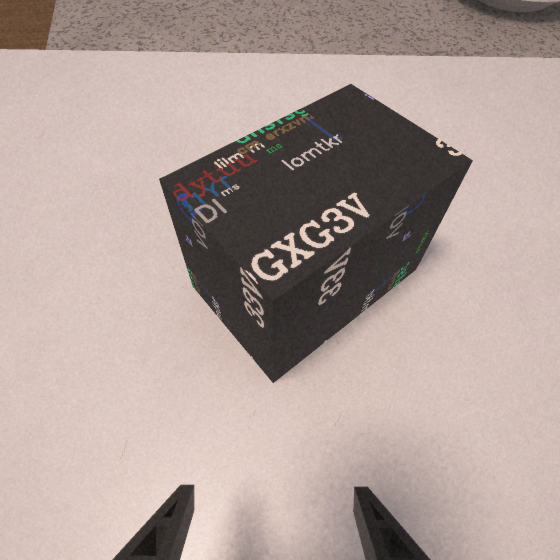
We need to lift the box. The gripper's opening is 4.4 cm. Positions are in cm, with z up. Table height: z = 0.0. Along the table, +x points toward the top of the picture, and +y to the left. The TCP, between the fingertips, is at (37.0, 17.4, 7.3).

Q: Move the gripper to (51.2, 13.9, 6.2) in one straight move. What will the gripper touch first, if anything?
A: The box

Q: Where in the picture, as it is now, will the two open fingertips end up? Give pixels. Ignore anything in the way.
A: (302, 174) and (391, 175)

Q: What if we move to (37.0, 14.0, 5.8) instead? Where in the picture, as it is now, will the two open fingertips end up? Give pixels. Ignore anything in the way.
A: (314, 502) and (455, 504)

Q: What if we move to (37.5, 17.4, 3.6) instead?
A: (212, 491) and (335, 493)
